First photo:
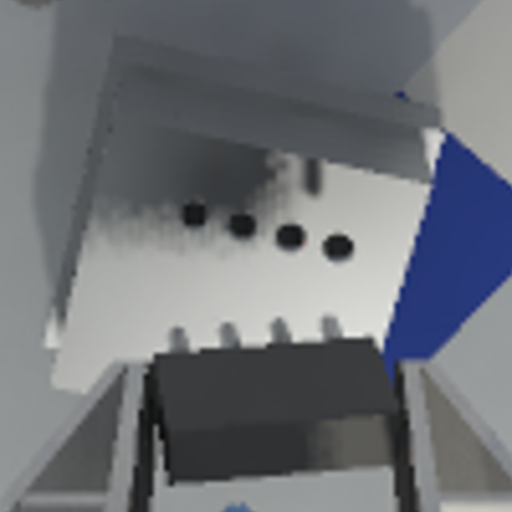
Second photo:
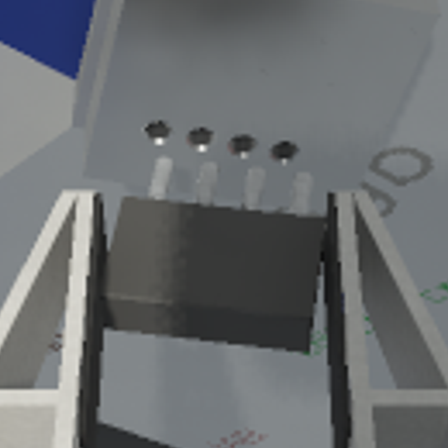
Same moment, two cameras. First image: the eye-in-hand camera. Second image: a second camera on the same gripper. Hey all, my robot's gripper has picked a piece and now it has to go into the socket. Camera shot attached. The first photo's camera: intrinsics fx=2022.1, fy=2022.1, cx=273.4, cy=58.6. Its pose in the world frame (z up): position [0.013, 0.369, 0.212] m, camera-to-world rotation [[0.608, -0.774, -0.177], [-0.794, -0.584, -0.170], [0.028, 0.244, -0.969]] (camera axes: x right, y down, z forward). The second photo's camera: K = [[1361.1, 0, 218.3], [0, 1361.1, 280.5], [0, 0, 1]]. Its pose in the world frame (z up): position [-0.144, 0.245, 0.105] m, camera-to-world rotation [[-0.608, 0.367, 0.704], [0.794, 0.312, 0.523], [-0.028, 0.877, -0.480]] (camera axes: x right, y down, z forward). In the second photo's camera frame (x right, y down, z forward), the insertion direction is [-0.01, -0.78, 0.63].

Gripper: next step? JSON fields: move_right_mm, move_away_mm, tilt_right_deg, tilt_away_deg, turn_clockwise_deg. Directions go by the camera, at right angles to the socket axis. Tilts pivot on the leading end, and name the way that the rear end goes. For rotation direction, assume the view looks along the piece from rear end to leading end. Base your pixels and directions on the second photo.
{"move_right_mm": -1.3, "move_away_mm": 5.5, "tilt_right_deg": 9, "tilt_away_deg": -1, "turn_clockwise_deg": 14}
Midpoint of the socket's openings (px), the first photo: (266, 232)
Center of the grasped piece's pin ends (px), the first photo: (253, 329)
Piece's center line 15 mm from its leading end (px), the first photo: (275, 411)
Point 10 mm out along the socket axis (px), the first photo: (264, 282)
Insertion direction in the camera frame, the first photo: [0.01, -0.41, 0.91]
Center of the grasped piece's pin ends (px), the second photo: (233, 170)
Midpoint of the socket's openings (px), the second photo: (221, 142)
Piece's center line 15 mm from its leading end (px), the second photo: (213, 277)
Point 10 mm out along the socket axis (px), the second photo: (223, 206)
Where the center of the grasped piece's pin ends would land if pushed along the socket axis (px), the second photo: (232, 108)
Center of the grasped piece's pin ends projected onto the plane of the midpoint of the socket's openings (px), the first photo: (255, 279)
